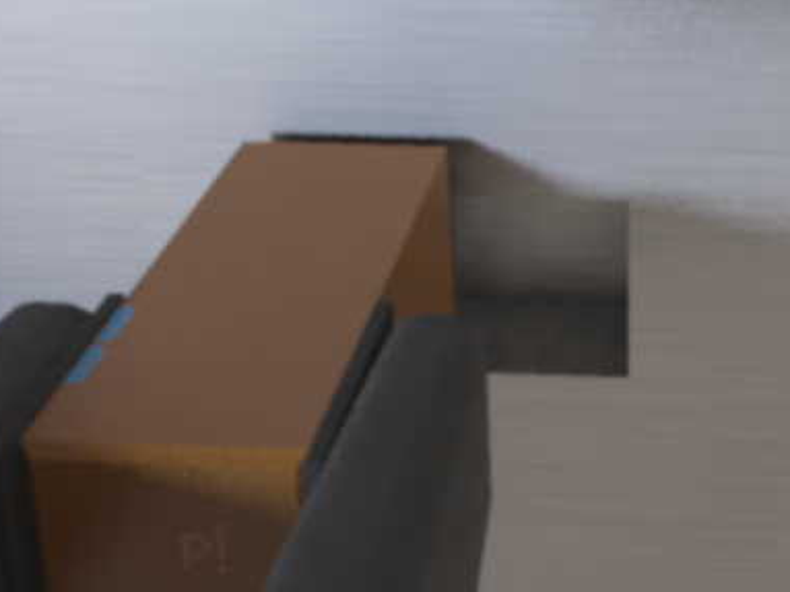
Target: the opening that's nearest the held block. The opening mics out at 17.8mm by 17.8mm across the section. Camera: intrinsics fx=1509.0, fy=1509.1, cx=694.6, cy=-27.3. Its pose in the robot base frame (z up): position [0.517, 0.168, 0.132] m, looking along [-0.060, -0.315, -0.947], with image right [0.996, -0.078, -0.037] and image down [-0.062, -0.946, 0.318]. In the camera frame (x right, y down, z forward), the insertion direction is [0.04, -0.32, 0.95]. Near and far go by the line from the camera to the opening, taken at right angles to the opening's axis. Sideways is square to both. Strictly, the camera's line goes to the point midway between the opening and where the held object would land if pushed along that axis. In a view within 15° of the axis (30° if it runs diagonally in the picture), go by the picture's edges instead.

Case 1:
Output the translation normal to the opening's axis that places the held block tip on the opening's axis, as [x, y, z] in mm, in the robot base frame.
[14.0, -7.8, 0.0]

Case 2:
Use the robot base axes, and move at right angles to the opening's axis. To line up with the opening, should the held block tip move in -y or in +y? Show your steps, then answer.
Move right ≈ 16.0 mm, along [0.90, -0.44, 0.00]
Move away from the camera ≈ 0.8 mm, along [-0.44, -0.90, 0.00]
y: 16.0 × -0.44 + 0.8 × -0.9 = -7.8 mm
Answer: -y

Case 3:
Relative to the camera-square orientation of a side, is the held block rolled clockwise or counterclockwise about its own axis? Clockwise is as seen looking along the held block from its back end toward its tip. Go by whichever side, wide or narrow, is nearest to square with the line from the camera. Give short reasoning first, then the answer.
Across its tip, its midline runs from x=263, y=228 to x=443, y=233
Square to the camera, that would run from x=269, y=190 to x=435, y=270
So it's rolled about 27° counterclockwise
Answer: counterclockwise

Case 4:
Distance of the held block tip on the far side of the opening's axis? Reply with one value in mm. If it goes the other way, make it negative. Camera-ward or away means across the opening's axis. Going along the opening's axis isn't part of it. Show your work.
Tip at x=353, y=230, opening at x=528, y=287
Gap along the axis ≈ 2.5 mm
Pushed straight in, it lands at x=360, y=217
Its miss has a component of 7.7 px towards the camera
Scale that way ≈ 9.98 px/mm
Offset = 7.7 / 9.98 = 0.8 mm
Answer: -0.8

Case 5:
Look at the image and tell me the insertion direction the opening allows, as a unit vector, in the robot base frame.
[0.00, 0.00, -1.00]

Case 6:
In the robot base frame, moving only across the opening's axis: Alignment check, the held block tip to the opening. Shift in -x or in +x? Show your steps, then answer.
Move right ≈ 16.0 mm, along [0.90, -0.44, 0.00]
Move away from the camera ≈ 0.8 mm, along [-0.44, -0.90, 0.00]
x: 16.0 × 0.9 + 0.8 × -0.44 = 14.0 mm
Answer: +x

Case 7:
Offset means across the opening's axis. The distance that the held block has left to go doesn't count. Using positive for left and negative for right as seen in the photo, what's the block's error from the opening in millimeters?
+16.0 mm

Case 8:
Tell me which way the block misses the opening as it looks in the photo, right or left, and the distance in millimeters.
Left, 16.0 millimeters

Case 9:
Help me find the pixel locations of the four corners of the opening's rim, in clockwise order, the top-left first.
x=424, y=194, x=628, y=200, x=629, y=378, x=432, y=371

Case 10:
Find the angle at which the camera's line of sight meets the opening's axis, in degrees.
31°

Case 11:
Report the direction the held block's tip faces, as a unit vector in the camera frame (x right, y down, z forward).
[0.04, -0.32, 0.95]

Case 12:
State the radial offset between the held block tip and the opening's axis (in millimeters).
16.0 mm
